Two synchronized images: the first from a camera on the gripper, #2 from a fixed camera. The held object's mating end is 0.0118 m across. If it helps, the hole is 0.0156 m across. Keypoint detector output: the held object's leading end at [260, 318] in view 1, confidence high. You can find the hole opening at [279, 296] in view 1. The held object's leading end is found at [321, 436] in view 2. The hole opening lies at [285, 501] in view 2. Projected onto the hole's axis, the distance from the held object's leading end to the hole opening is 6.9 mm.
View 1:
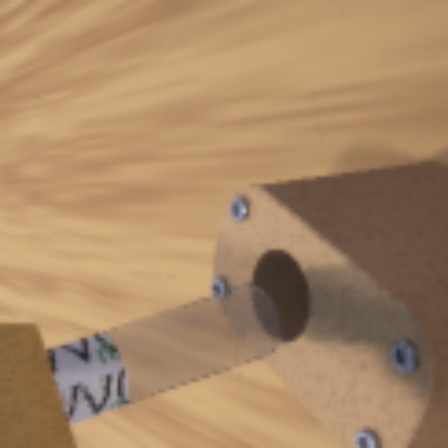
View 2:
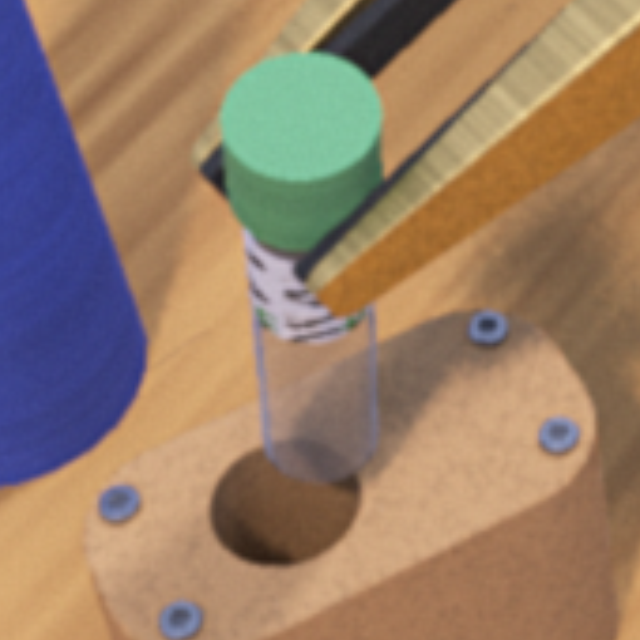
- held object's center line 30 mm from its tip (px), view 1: [89, 376]
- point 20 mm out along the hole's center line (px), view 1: [170, 315]
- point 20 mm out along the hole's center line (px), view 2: [256, 380]
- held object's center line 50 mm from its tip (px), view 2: [302, 141]
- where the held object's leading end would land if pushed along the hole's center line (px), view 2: [330, 477]
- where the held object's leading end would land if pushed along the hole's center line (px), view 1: [298, 312]

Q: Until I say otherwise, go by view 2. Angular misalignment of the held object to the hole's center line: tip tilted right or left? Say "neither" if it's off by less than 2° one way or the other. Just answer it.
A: left

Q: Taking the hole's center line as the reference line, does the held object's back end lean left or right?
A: right

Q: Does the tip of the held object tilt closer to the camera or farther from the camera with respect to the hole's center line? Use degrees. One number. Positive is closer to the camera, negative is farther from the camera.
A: -7

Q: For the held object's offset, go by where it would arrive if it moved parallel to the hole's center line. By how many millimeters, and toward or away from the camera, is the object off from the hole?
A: 2 mm away from the camera.

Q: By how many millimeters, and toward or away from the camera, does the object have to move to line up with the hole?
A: 2 mm toward the camera.
